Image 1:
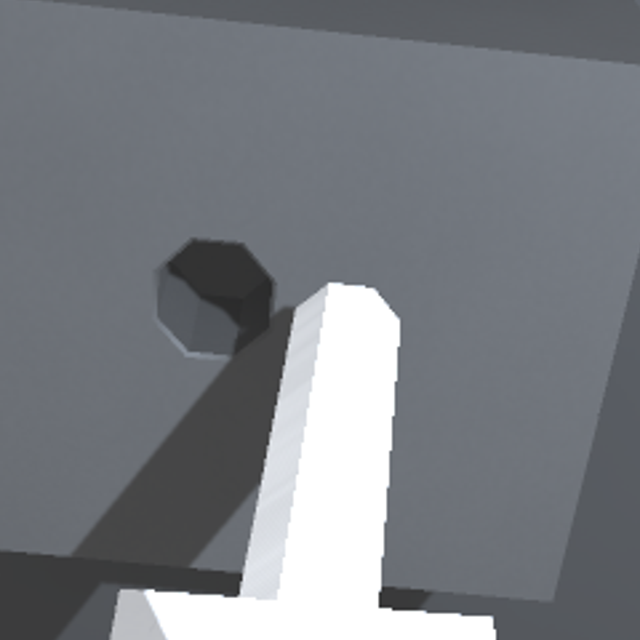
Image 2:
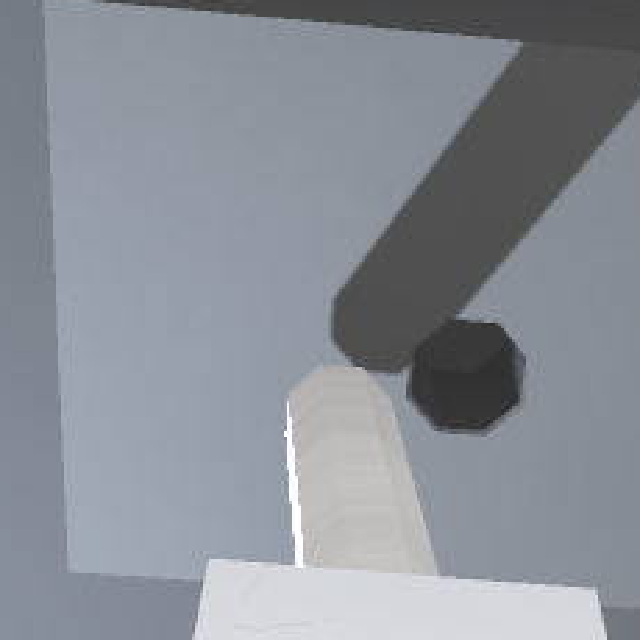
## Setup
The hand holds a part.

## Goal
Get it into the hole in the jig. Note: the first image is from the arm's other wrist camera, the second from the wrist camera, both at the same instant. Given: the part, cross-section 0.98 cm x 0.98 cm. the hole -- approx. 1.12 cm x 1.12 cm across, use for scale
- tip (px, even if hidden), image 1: (345, 332)
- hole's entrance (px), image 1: (213, 301)
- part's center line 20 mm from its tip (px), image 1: (330, 441)
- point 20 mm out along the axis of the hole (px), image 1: (197, 388)
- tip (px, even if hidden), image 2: (337, 414)
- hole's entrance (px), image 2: (468, 377)
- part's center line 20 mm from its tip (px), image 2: (351, 495)
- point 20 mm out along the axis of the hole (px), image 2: (484, 463)
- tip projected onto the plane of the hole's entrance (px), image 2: (337, 382)
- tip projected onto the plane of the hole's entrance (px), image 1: (345, 299)

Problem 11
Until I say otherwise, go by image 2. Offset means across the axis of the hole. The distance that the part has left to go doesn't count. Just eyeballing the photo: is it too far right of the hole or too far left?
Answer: It's too far left.

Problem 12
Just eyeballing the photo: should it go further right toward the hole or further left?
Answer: It should go further right.

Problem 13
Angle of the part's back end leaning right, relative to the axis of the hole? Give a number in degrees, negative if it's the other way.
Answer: 3.8

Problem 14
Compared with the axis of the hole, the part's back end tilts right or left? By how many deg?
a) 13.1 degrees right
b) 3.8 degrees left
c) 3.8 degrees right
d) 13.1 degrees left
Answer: c

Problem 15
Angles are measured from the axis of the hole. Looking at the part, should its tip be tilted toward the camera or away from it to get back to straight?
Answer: toward
